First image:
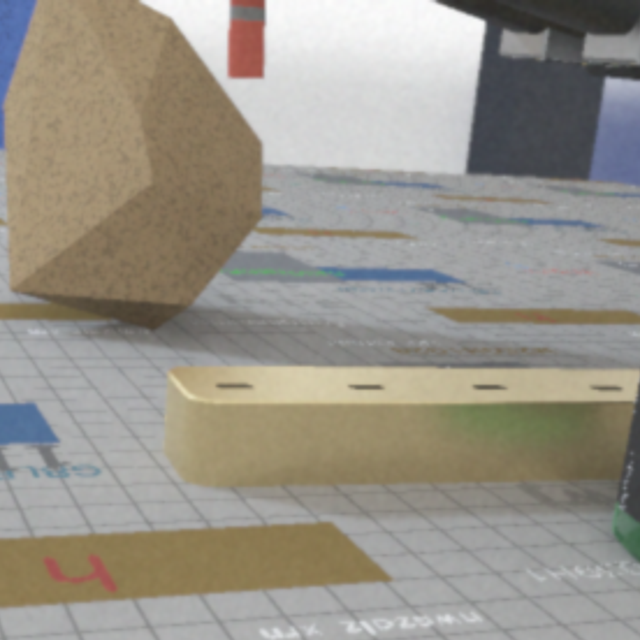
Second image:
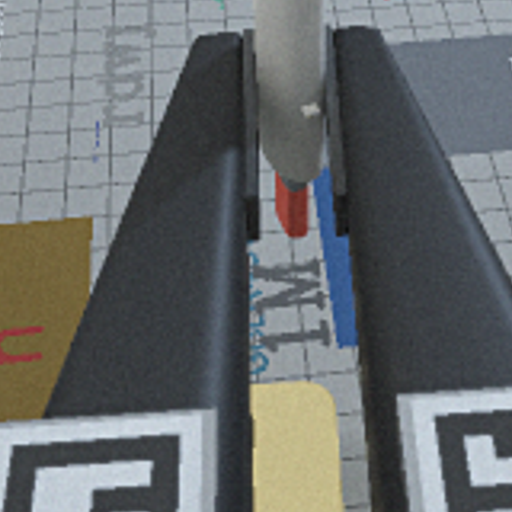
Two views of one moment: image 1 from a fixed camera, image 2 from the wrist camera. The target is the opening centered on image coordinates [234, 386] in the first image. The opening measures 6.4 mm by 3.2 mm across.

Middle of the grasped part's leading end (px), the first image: [245, 78]
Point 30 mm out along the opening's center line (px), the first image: [247, 196]
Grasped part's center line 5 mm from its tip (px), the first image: [246, 44]
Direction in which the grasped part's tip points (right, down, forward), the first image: [-0.03, 0.93, 0.36]
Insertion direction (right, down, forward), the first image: [-0.08, 0.93, 0.37]
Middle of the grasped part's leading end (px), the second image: [292, 222]
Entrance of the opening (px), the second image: [244, 433]
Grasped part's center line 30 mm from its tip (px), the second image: [288, 32]
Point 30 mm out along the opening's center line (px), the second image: [231, 306]
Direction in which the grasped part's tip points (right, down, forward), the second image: [-0.03, 0.78, 0.62]
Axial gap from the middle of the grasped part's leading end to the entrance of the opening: 46.8 mm
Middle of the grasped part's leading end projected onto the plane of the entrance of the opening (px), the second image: [301, 434]
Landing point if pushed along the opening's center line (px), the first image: [226, 373]
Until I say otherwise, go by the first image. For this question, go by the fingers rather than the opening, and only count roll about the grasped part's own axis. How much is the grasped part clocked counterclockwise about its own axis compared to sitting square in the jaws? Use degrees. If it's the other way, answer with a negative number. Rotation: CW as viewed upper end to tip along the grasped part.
+18
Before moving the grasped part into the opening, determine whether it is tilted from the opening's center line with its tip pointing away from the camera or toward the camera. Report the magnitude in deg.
Toward, 1°
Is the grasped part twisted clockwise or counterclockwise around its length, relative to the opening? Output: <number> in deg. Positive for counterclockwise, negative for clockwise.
+17
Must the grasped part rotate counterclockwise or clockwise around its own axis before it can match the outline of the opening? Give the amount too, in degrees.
Clockwise, 17°
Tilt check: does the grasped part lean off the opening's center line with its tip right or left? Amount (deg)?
Right, 2°
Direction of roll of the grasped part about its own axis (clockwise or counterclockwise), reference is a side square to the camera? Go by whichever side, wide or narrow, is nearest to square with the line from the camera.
Counterclockwise
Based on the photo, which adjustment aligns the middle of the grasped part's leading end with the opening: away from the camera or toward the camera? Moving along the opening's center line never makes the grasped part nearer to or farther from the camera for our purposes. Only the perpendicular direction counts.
Toward
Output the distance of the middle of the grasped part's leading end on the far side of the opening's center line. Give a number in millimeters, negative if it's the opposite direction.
+8.7
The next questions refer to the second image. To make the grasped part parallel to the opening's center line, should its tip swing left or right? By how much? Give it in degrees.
Right, 1°
